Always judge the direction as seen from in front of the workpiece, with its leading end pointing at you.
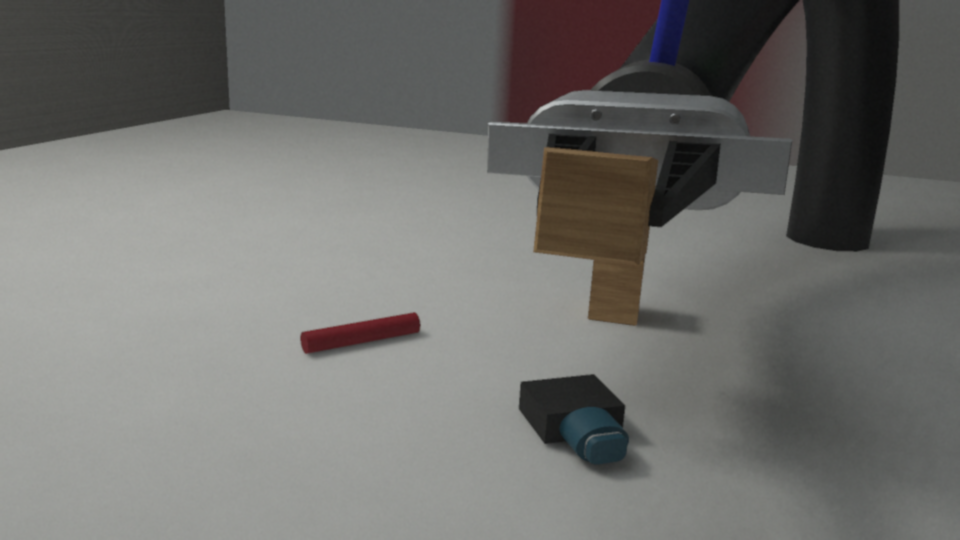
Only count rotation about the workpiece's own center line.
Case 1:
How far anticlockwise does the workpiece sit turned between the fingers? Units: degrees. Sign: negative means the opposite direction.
-2

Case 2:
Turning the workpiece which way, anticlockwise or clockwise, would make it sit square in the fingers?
anticlockwise
